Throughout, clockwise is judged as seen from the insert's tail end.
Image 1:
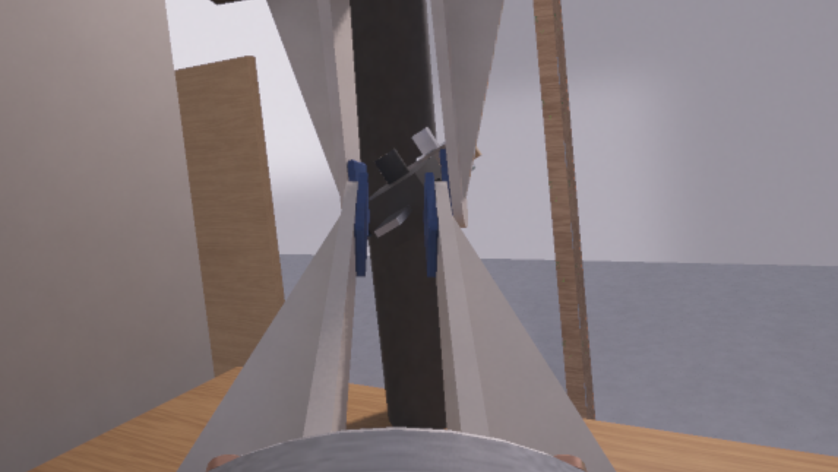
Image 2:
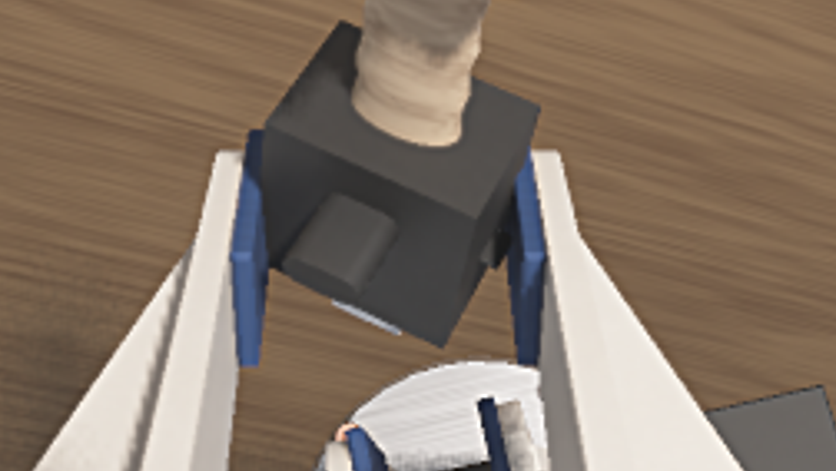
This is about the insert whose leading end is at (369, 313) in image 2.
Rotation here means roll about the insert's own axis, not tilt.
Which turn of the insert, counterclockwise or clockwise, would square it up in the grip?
Counterclockwise
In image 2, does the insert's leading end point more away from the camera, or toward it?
Away
